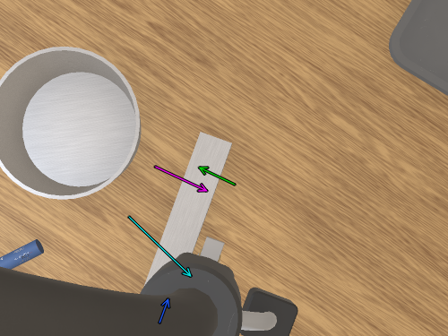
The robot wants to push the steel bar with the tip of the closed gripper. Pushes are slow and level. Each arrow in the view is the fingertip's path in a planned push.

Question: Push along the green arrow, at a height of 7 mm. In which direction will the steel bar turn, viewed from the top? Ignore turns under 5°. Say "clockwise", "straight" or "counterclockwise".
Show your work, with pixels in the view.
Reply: The push goes from [234, 184] to [199, 167].
In the view, it goes mostly left.
The center of mass is at [187, 218].
The push's line passes above the center of mass.
Pushing left, above the center of mass, turns it counterclockwise.
Answer: counterclockwise
